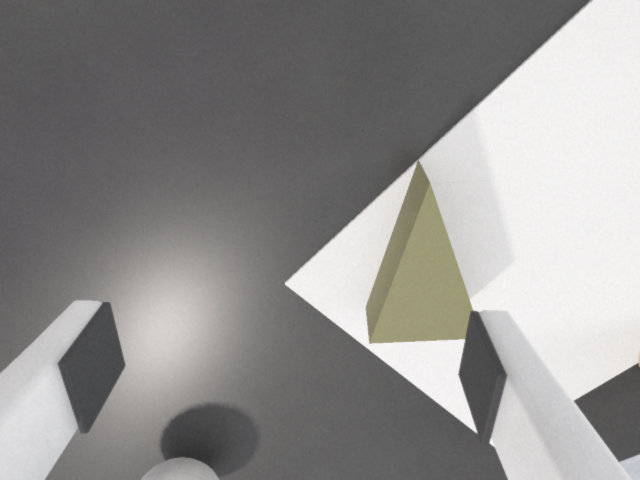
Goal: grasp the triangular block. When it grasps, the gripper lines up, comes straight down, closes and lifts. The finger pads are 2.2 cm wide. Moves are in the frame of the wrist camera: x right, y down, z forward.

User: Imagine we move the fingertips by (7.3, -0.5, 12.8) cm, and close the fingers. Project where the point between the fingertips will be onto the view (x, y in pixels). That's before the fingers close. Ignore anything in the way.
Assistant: (439, 280)

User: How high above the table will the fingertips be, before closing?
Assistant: 1.7 cm

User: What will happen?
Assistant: It's held firmly, and lifts cleanly.
